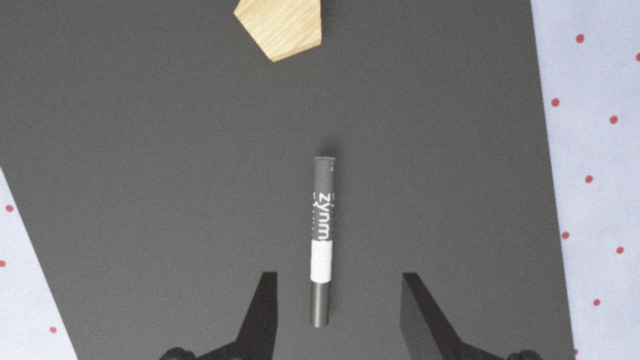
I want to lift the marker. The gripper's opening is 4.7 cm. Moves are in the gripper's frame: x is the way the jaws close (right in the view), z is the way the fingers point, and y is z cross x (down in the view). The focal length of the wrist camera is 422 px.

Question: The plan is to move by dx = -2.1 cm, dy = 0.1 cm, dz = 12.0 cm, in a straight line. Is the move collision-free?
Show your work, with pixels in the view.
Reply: Path of the gripper's tip: (339, 299) to (298, 212)
Height above the table: 18.5 cm to 6.4 cm
Nothing is in the way.
Answer: Yes.

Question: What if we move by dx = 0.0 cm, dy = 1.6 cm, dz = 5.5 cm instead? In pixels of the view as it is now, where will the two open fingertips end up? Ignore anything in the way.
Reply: (287, 276) and (378, 276)

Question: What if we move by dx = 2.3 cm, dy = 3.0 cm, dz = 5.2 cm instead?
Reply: (330, 305) and (421, 306)
